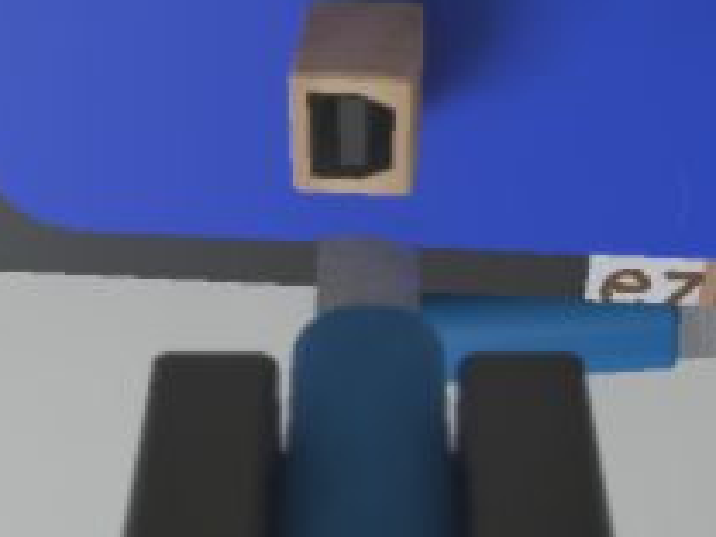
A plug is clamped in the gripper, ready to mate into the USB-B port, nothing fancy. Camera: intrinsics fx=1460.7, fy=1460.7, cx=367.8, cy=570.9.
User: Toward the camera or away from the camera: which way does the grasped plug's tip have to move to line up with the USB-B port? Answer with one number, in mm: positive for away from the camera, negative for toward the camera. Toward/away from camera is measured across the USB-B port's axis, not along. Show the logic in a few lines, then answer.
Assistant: Leading end at (368, 280), USB-B port at (351, 137)
Gap along the axis ≈ 24.1 mm
Pushed straight in, it lands at (391, 119)
Its miss has a component of 24.6 px toward the camera
Scale that way ≈ 10.42 px/mm
Offset = 24.6 / 10.42 = 2.4 mm
So: 2.4
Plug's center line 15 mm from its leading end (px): (368, 404)
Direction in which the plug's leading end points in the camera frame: [0.00, -0.70, 0.71]
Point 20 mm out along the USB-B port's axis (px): (327, 268)
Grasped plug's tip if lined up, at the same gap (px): (322, 299)
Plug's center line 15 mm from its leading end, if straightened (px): (349, 408)
